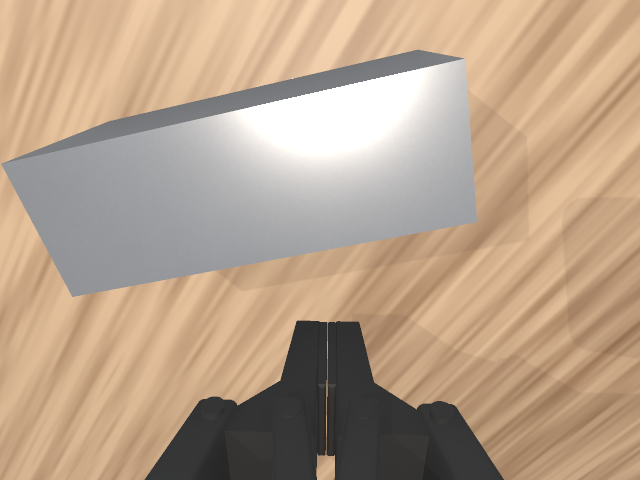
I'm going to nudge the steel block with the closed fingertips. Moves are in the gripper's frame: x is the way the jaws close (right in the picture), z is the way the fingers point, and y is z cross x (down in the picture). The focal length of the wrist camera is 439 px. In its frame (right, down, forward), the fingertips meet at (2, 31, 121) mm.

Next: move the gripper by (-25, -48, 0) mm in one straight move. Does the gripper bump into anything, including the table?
Yes.
